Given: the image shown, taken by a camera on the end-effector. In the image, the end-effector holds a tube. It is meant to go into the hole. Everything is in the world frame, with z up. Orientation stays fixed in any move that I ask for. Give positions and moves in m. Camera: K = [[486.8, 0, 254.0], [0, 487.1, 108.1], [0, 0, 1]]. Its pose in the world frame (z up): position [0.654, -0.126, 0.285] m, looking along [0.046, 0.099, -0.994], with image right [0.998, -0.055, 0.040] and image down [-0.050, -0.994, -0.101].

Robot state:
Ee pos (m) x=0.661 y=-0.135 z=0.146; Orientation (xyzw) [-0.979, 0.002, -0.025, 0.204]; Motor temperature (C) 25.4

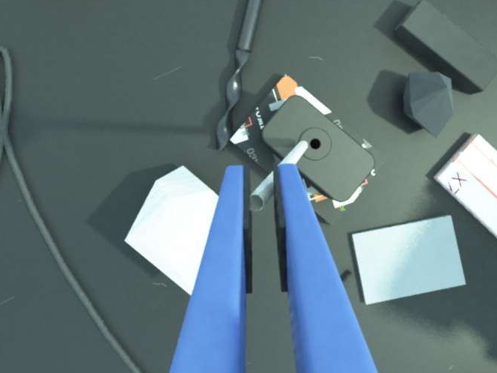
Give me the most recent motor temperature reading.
25.4 C

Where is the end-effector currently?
x=0.661 y=-0.135 z=0.146
